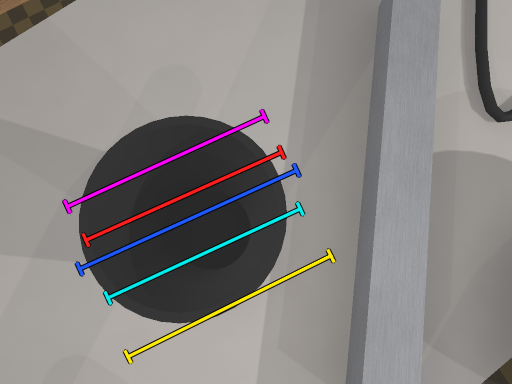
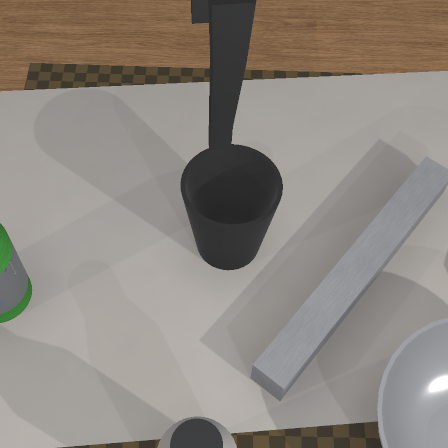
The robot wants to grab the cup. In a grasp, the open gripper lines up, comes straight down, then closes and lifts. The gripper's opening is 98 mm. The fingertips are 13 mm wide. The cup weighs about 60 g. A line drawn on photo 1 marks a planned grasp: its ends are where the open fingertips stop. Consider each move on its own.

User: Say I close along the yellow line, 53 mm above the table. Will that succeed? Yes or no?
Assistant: No

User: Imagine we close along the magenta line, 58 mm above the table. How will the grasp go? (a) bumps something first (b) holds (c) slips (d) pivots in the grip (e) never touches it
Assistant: c

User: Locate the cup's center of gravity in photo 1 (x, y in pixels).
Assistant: [202, 224]
